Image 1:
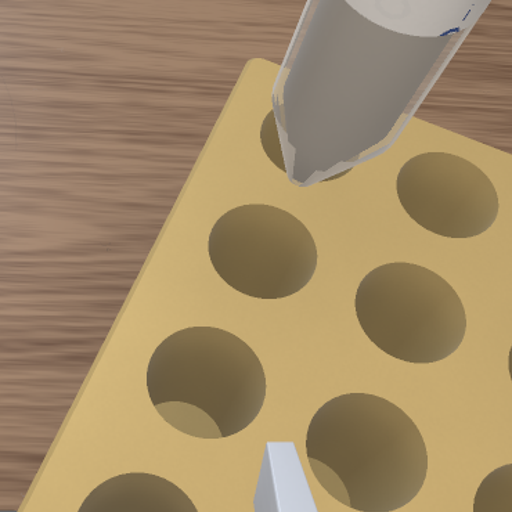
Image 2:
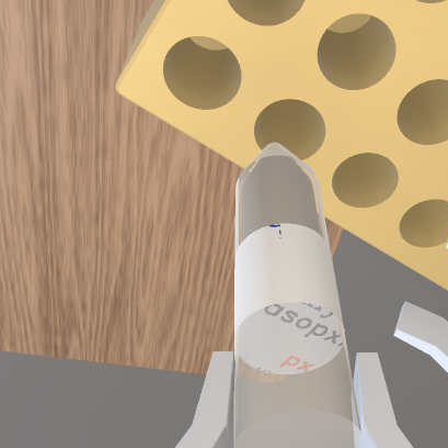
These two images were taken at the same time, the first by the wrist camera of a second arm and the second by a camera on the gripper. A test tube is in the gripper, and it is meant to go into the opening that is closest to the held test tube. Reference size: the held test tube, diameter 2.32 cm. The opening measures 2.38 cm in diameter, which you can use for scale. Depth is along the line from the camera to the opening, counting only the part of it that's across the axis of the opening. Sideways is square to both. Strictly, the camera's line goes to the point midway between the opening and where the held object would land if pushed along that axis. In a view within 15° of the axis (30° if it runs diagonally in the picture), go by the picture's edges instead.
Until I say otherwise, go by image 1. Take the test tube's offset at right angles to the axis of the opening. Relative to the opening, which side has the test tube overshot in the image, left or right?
Right
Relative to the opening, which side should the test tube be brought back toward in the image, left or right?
Left
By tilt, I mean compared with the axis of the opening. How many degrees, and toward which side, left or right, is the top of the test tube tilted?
2 degrees, right
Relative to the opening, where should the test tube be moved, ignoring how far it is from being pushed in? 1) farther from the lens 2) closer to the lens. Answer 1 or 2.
2
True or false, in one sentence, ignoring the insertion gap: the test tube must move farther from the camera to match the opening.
False, it must not move farther from the camera.
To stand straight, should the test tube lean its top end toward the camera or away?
away
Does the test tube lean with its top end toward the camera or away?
toward
